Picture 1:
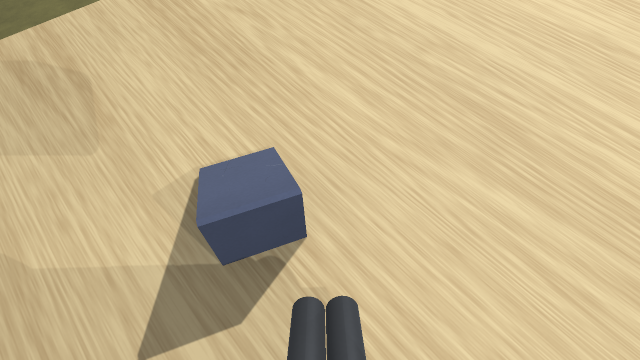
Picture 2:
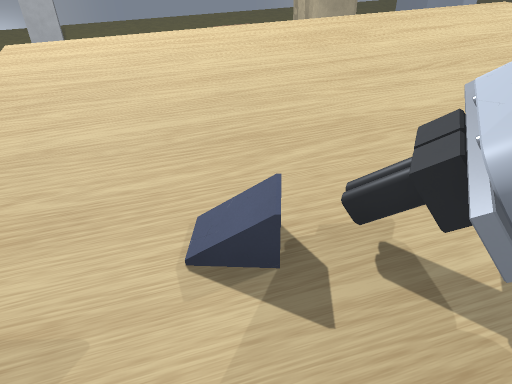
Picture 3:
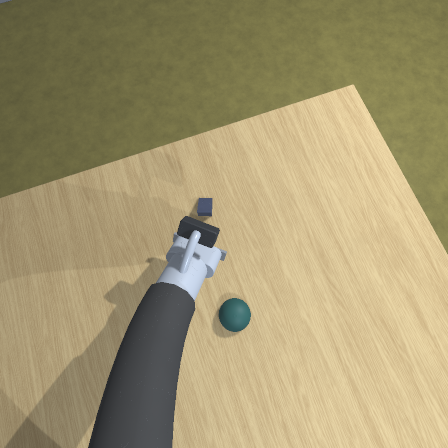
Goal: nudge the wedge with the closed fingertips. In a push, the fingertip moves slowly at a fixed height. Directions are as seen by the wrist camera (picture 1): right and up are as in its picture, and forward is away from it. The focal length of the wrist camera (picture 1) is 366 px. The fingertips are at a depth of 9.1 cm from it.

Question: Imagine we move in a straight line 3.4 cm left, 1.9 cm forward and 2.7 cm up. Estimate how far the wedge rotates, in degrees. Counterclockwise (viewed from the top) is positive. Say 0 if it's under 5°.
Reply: -37

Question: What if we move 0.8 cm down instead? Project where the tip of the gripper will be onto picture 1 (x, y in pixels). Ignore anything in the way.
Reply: (325, 350)
